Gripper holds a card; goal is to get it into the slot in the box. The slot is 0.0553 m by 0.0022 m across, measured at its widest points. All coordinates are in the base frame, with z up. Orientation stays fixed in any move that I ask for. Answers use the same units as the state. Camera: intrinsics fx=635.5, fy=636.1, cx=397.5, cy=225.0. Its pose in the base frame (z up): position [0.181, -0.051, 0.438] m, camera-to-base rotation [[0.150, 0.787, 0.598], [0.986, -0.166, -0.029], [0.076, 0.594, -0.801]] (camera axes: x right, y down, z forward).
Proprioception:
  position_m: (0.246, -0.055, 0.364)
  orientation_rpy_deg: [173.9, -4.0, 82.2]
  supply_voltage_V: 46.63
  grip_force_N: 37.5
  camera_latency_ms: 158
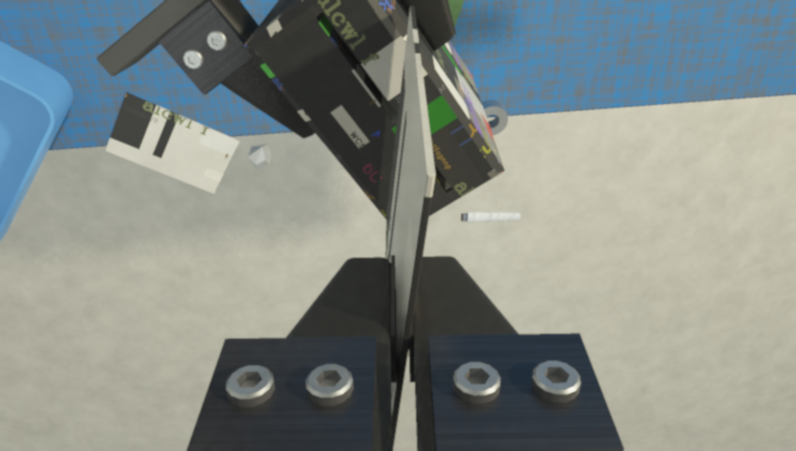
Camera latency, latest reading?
158 ms

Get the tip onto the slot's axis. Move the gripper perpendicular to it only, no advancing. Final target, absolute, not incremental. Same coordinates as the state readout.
(0.244, -0.057, 0.364)
